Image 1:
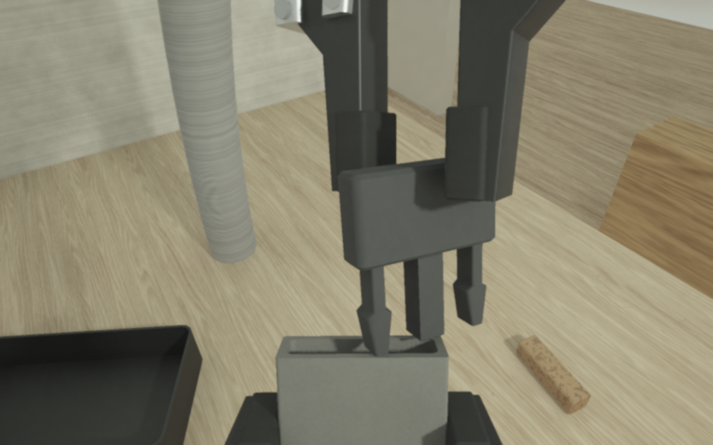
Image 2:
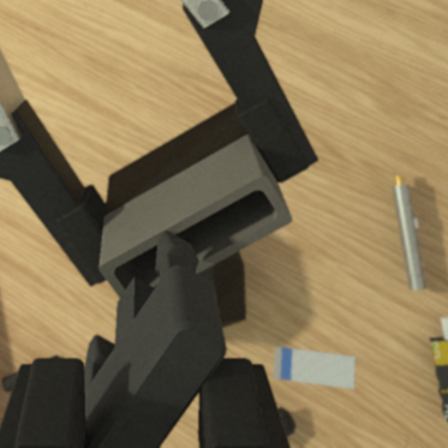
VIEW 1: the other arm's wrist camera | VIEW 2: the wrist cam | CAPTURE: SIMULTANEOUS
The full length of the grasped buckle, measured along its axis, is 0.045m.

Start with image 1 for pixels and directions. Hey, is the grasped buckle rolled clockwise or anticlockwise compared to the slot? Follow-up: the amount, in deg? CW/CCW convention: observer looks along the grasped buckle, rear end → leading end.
26° anticlockwise

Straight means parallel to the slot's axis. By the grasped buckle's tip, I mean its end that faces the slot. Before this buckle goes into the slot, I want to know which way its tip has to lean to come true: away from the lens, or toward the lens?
Toward the lens

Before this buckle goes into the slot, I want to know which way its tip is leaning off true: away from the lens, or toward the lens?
Away from the lens

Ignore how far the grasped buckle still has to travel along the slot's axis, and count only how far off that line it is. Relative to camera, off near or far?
Far

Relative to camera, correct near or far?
Near

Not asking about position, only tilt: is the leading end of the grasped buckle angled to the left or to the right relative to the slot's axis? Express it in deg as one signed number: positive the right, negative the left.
3

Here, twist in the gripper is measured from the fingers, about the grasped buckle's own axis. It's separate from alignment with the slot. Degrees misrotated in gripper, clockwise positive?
+32°
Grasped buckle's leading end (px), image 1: (425, 333)
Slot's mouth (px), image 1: (362, 346)
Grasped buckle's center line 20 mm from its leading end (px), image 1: (422, 261)
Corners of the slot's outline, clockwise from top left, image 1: (290, 339), (433, 338), (439, 353), (285, 354)
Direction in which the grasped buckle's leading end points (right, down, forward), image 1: [0.06, 0.97, 0.25]
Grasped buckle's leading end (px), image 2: (139, 296)
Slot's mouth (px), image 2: (194, 244)
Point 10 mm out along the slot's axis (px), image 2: (197, 269)
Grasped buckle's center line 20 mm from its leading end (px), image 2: (139, 346)
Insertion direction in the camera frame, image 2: [0.00, -0.30, 0.95]
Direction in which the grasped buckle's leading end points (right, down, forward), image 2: [-0.01, -0.21, 0.98]
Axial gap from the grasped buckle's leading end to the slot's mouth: 1.6 mm
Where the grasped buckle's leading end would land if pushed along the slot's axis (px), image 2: (139, 292)
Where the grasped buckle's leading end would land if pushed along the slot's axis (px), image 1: (425, 339)
